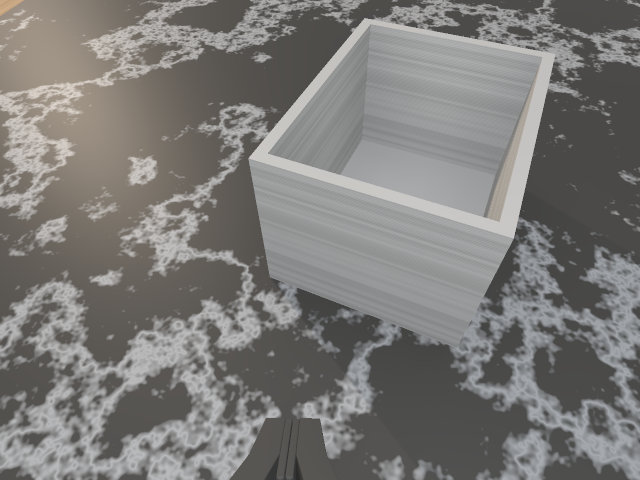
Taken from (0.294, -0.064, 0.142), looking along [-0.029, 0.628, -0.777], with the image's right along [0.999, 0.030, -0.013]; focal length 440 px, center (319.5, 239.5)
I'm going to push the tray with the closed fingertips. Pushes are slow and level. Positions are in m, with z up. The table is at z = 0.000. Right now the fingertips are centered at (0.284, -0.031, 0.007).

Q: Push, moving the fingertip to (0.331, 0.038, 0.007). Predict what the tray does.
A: It slides, and turns counterclockwise by about 20° (seen from above).

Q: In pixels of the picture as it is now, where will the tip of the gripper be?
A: (429, 253)

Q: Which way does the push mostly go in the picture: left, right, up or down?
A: up

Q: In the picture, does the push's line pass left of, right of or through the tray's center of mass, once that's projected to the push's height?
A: Right of it
